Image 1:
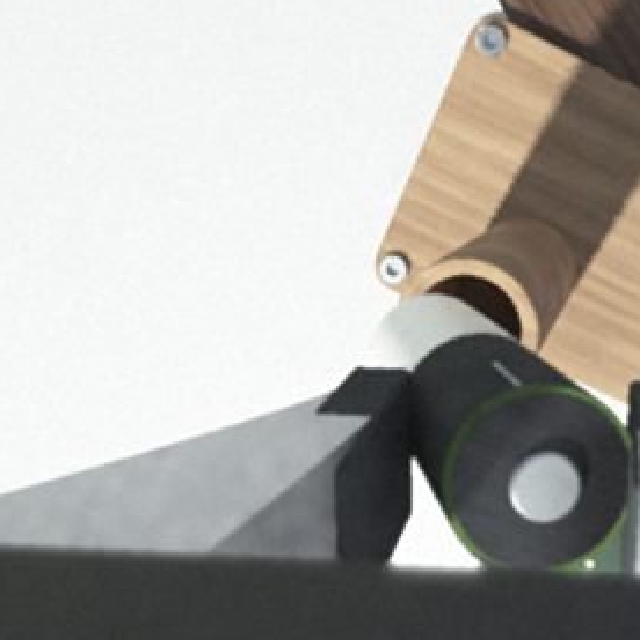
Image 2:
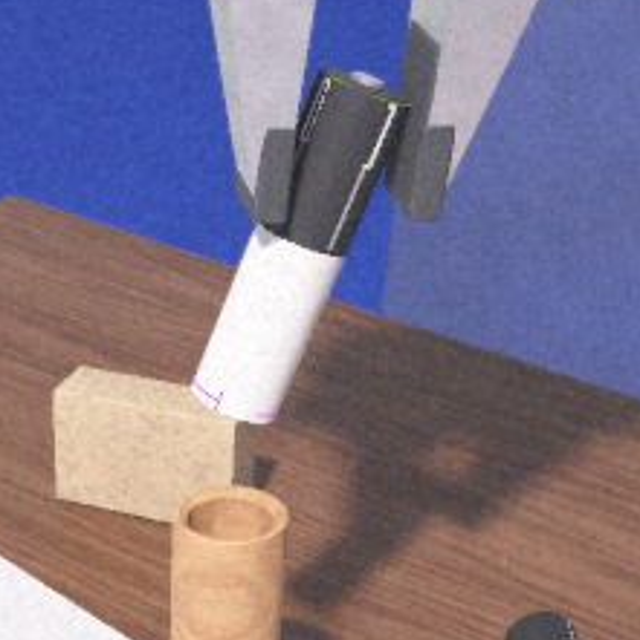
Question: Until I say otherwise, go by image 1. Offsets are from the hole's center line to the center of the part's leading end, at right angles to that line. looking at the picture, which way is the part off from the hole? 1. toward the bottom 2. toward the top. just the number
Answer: 2
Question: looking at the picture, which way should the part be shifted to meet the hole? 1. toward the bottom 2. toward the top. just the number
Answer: 1
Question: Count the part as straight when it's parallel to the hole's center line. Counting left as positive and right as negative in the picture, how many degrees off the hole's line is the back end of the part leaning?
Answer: -21°
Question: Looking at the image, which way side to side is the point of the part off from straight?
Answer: Left
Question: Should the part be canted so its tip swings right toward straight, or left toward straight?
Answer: Right
